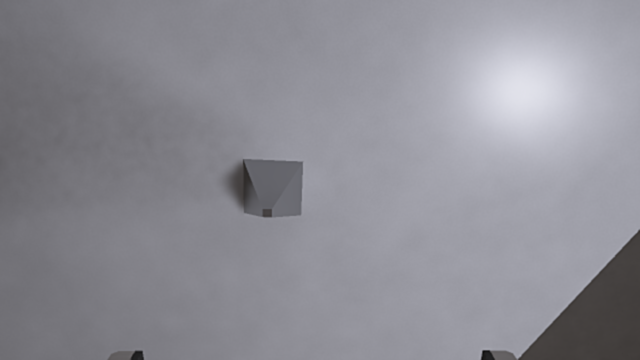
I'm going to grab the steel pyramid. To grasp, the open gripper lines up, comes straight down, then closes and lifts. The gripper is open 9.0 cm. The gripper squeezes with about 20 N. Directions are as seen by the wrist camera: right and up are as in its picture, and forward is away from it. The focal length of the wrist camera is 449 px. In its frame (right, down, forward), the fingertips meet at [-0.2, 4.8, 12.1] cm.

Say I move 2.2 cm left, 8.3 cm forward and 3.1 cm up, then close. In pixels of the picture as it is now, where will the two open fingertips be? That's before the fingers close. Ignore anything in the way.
[167, 216] and [366, 216]

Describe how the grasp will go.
The fingers miss it, and close on air.
